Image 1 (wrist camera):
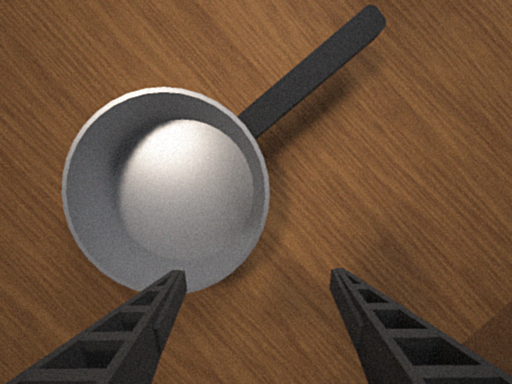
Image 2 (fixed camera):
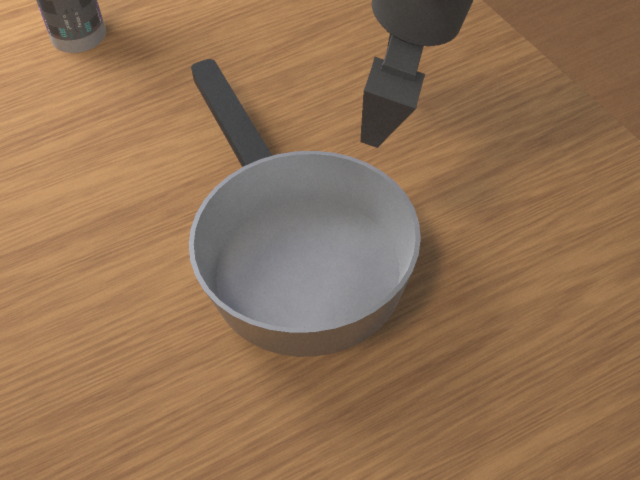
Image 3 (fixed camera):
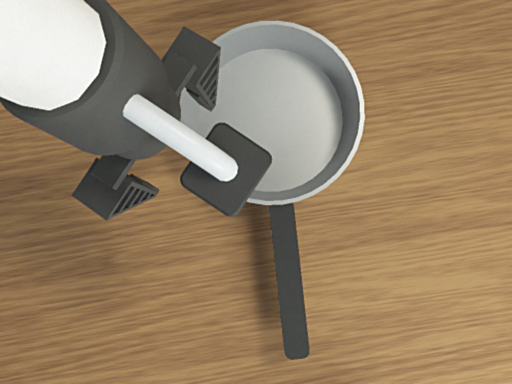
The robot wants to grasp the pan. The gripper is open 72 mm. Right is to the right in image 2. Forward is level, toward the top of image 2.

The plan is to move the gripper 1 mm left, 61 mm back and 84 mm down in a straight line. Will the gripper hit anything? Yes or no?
Yes
